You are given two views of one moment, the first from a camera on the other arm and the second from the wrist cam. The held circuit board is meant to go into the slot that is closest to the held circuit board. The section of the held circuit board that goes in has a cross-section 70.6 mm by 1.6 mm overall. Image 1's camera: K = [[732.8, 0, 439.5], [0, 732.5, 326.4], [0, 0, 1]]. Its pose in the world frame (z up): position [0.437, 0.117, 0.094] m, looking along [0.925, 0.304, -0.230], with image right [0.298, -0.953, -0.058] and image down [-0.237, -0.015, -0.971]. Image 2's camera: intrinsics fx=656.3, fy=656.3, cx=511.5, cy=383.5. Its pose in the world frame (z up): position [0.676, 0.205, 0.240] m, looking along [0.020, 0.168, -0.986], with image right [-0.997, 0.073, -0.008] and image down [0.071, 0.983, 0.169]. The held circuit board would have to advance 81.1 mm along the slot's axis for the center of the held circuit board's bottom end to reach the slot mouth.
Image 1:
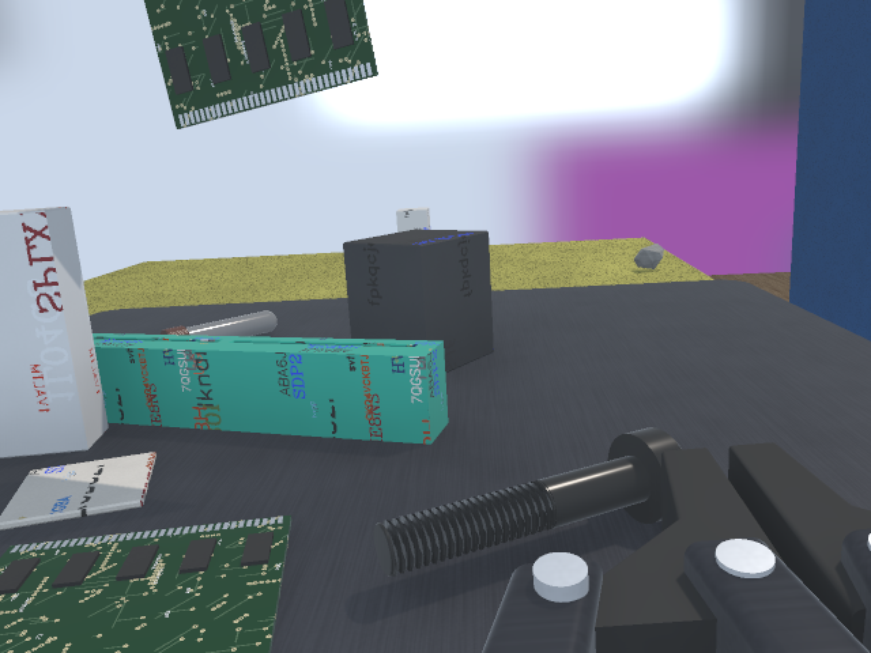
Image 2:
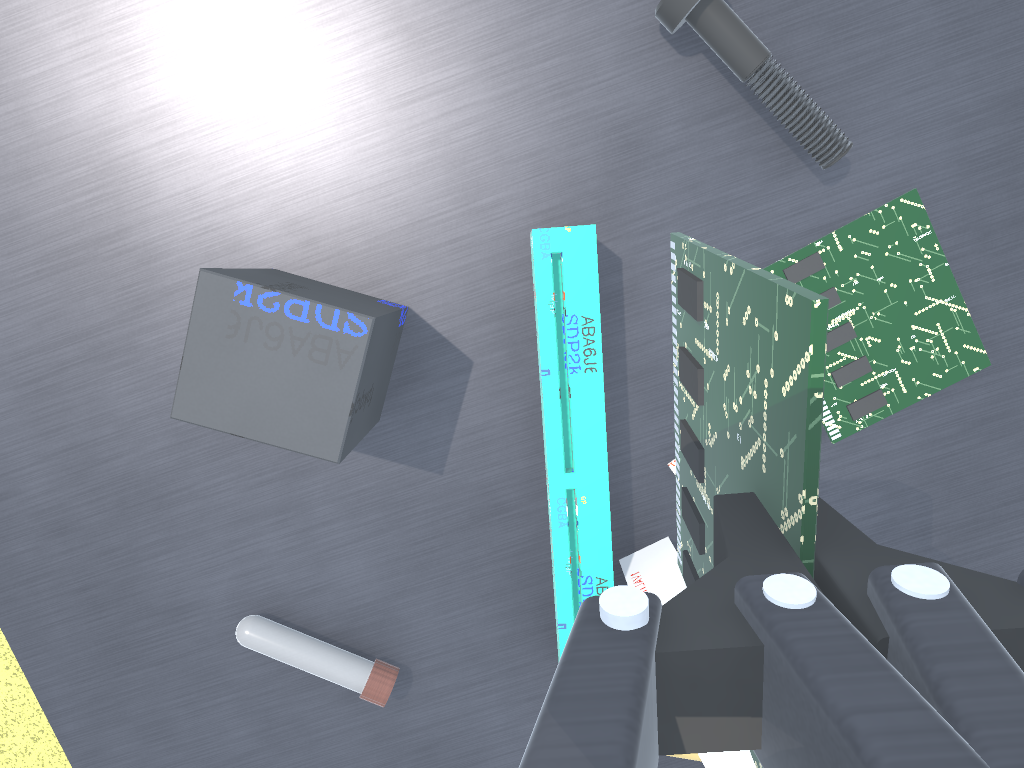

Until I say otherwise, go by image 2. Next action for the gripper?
Tilt the held circuit board's rear end 9° up in the image, pivoting on its leading end. Move the held circuit board 17 mm left and 3 mm down in the image. Then slide it straight in.
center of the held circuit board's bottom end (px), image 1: (273, 103)
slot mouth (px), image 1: (319, 343)
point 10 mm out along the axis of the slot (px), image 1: (317, 316)
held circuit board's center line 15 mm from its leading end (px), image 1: (261, 53)
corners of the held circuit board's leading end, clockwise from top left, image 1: (180, 128), (372, 76), (374, 76), (183, 128)
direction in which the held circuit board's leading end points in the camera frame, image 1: [0.20, 0.97, 0.16]
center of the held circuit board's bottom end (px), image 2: (678, 411)
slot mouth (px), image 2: (563, 366)
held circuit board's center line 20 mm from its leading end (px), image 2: (704, 453)
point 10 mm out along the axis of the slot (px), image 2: (565, 370)
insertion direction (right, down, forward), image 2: [0.01, -0.17, 0.99]
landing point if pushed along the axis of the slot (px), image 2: (617, 358)
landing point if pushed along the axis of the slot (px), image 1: (299, 356)
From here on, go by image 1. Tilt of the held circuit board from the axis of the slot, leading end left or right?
right
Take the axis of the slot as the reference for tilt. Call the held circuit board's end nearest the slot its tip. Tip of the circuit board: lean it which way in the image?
Left
